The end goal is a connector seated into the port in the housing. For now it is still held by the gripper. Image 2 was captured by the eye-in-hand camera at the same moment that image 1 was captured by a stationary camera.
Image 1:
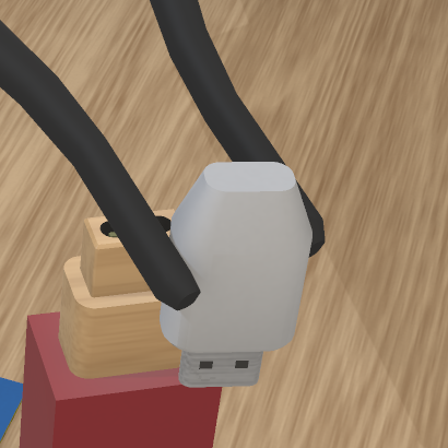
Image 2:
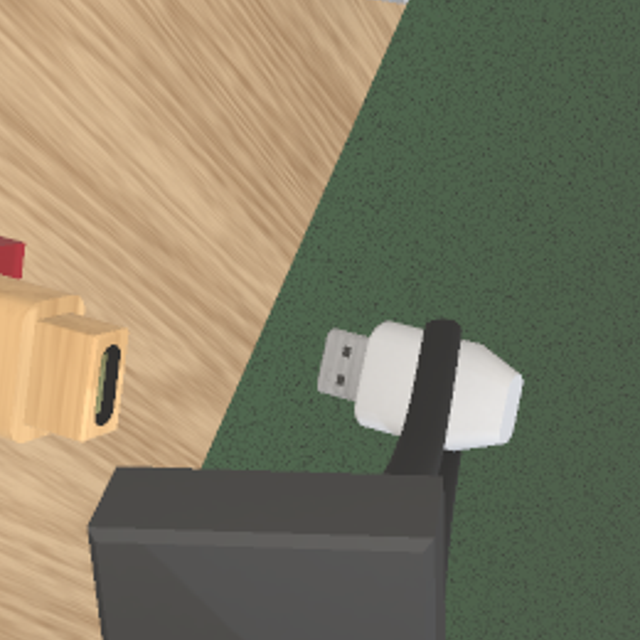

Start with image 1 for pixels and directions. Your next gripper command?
Twist the connector 8° counterclockwise, as seen from its back end. Shift the connector 11 mm left and 33 mm away from the camera. Then slide it straight in.
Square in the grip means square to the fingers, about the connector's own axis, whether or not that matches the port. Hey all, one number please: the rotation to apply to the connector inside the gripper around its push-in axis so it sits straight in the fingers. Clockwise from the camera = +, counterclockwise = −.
-28°
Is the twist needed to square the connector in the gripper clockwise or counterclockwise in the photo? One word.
counterclockwise
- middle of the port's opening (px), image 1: [136, 226]
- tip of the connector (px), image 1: [218, 379]
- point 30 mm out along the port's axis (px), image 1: [159, 15]
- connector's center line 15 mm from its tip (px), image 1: [235, 267]
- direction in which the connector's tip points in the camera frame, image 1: [-0.04, 0.81, 0.59]
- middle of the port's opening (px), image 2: [107, 385]
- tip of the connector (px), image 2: [325, 359]
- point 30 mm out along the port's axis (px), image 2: [349, 455]
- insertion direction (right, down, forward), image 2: [-0.92, -0.18, 0.35]
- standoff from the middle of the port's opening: 7 mm
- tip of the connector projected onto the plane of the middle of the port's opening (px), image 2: [277, 346]
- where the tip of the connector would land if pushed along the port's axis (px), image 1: [210, 430]
